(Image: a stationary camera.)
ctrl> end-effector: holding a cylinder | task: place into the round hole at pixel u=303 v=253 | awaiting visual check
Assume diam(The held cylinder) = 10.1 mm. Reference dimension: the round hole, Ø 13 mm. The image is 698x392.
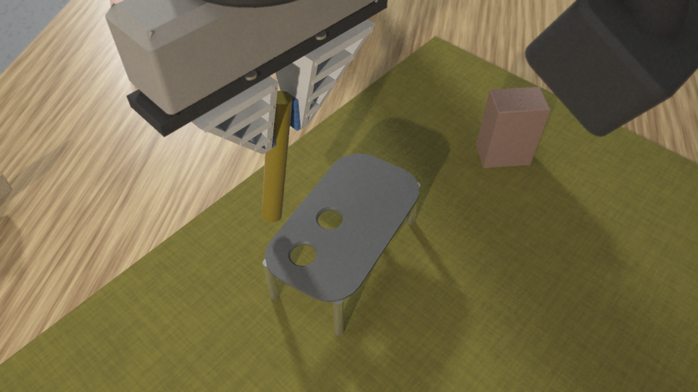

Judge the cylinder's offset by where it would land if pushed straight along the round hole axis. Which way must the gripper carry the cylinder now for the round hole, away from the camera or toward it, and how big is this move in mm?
Toward the camera, 20 mm.
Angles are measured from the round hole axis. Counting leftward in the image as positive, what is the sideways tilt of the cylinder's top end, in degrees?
-9°
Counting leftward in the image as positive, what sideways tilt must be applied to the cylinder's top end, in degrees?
9°
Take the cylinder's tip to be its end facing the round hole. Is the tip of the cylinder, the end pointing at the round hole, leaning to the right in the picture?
No
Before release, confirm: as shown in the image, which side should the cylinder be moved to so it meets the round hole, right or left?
Right
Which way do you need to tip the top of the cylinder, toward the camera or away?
toward
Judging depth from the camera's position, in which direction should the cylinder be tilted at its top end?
Toward the camera's position
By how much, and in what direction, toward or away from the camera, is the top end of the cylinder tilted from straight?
6° away from the camera
